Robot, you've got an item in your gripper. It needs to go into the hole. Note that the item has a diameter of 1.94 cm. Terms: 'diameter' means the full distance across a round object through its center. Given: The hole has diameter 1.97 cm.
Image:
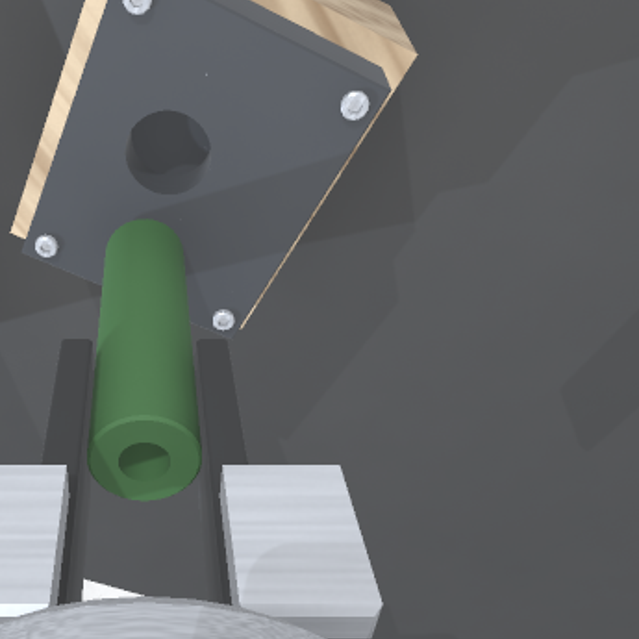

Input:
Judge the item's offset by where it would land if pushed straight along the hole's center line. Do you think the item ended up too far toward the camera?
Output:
No
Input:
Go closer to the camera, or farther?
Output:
Closer.
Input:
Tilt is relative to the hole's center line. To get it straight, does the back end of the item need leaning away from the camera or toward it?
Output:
Away from the camera
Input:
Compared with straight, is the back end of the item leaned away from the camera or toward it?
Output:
Toward the camera
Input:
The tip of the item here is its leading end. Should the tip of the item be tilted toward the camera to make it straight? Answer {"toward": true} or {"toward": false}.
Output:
{"toward": true}
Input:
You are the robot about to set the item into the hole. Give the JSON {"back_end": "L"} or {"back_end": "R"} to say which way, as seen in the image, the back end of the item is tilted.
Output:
{"back_end": "R"}
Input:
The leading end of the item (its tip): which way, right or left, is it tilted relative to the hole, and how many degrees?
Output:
Left, 6°
